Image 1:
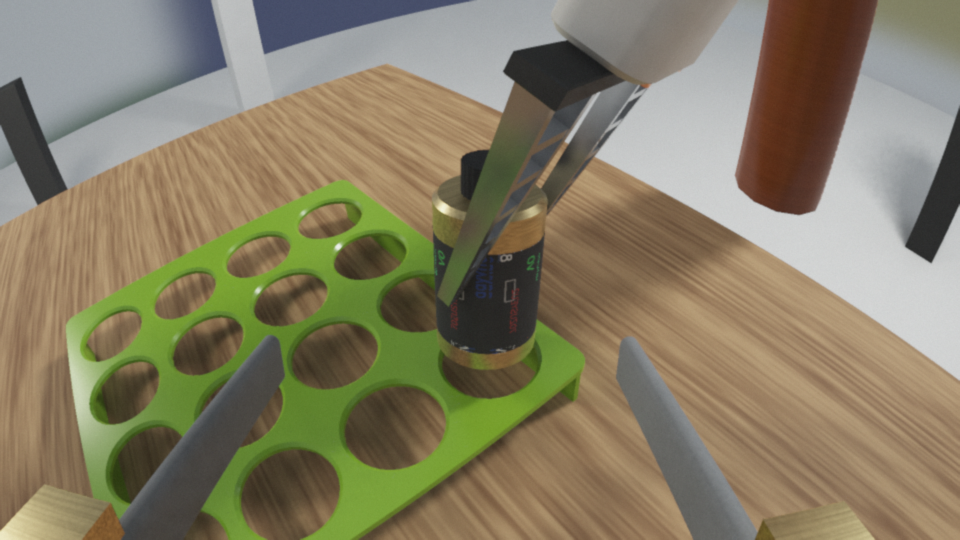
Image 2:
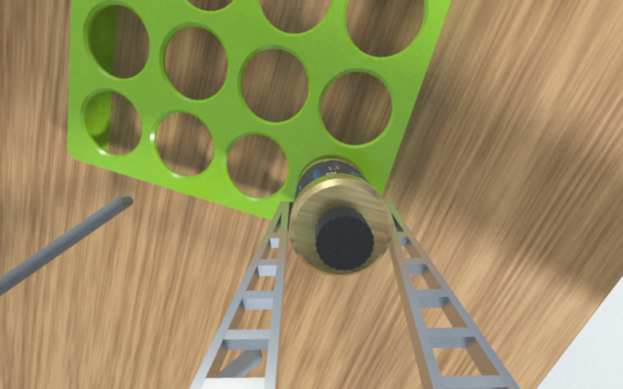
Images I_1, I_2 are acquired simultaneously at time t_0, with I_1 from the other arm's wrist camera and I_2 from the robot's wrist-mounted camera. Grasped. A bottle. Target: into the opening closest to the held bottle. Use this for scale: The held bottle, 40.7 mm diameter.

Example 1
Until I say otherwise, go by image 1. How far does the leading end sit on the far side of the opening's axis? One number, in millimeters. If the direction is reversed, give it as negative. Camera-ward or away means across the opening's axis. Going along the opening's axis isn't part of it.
0.9

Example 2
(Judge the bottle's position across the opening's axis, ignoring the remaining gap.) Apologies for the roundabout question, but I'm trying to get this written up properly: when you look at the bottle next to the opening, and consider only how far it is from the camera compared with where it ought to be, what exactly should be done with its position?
Move it closer to the camera

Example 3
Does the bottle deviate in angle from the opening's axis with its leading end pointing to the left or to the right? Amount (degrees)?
4° left

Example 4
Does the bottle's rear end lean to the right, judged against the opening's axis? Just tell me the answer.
yes

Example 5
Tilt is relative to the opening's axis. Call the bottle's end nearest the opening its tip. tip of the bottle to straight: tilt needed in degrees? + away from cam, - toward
+7°

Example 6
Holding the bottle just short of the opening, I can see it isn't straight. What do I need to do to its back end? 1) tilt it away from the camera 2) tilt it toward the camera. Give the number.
2

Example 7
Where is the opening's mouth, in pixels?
(489, 357)

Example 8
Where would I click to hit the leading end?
(485, 339)

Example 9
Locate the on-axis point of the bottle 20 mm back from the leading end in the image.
(486, 301)

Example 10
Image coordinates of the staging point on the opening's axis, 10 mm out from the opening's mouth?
(488, 342)

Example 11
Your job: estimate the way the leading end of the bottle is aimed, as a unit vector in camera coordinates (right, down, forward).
[-0.01, 0.84, 0.55]

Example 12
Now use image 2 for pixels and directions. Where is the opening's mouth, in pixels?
(331, 190)

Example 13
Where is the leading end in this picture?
(330, 191)

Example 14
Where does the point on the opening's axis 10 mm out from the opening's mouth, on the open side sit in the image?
(330, 194)

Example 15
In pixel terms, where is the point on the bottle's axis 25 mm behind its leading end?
(333, 202)

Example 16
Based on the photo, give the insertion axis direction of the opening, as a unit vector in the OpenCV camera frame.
[0.14, -0.26, 0.96]

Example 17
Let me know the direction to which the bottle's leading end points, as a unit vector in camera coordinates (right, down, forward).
[-0.01, -0.25, 0.97]

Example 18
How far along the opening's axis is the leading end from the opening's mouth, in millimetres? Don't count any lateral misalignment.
10.7 mm

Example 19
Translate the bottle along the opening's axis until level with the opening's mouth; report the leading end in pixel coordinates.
(331, 187)

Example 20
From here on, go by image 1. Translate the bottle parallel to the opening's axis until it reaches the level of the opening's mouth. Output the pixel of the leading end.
(486, 356)
